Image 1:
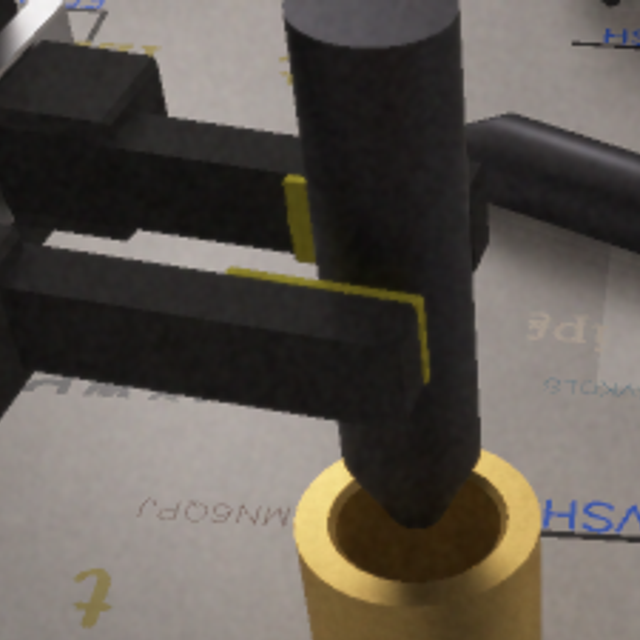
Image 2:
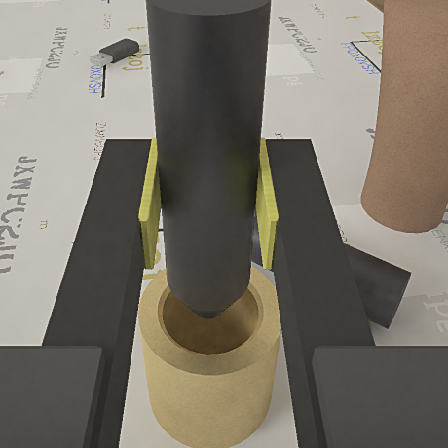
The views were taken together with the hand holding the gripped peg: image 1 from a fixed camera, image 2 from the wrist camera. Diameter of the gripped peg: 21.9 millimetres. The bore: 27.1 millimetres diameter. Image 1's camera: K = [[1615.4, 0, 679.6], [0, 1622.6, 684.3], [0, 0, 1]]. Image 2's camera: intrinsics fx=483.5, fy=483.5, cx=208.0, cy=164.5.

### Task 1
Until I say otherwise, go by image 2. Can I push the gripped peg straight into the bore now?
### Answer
Yes. It's lined up and straight, so slide it straight in.
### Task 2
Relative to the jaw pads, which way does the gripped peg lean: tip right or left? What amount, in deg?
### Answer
0 deg
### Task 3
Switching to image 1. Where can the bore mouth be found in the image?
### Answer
[418, 518]
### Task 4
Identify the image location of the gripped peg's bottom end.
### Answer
[417, 511]
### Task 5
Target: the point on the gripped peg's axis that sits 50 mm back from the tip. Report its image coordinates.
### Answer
[393, 248]
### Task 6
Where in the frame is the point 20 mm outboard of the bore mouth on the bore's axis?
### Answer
[409, 423]
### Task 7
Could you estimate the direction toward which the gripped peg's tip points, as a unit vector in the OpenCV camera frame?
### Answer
[-0.05, 0.66, 0.75]
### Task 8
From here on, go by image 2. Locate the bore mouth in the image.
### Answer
[210, 307]
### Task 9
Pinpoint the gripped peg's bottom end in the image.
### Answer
[208, 306]
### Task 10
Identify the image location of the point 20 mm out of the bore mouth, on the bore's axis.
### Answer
[210, 258]
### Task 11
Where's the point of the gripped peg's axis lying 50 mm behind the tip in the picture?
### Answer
[208, 159]
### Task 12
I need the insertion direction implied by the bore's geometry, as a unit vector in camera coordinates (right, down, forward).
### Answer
[0.00, 0.81, 0.59]
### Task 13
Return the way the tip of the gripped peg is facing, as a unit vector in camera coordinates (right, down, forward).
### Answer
[0.00, 0.81, 0.59]
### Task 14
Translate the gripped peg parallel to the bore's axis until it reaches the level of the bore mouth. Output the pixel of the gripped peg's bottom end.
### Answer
[208, 308]
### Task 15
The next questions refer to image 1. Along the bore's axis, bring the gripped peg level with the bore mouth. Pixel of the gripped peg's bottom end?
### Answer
[417, 516]
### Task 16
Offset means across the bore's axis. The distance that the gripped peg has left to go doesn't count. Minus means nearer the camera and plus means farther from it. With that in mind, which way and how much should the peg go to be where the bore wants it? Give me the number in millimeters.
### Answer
-0.6 mm
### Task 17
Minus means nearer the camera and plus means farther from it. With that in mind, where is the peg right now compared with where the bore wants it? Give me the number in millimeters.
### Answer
+0.6 mm
